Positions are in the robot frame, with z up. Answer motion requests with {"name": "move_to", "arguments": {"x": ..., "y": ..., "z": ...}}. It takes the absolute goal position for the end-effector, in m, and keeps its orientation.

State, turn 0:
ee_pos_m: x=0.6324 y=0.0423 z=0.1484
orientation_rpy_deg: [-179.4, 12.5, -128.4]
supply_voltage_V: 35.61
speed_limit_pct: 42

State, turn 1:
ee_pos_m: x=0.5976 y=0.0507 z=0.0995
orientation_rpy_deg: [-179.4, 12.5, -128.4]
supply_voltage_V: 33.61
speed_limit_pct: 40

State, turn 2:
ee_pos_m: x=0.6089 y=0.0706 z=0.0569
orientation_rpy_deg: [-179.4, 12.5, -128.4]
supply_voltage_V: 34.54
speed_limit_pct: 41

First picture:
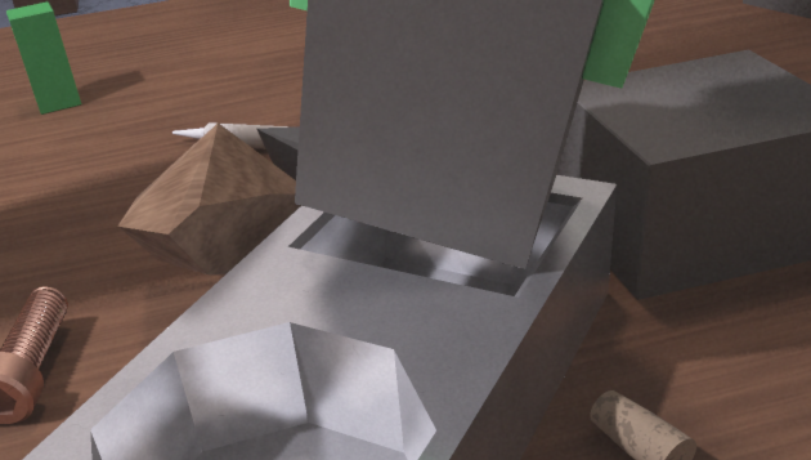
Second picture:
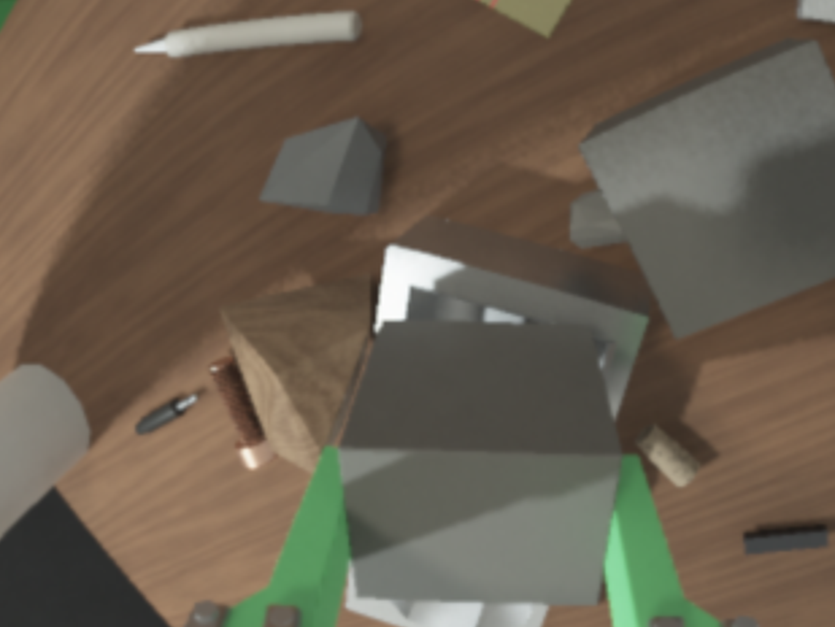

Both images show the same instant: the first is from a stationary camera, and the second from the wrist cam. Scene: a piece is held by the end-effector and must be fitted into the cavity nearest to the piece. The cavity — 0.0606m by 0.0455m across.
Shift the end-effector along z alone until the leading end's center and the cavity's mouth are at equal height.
{"name": "move_to", "arguments": {"x": 0.6089, "y": 0.0706, "z": 0.0489}}
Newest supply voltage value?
34.54 V
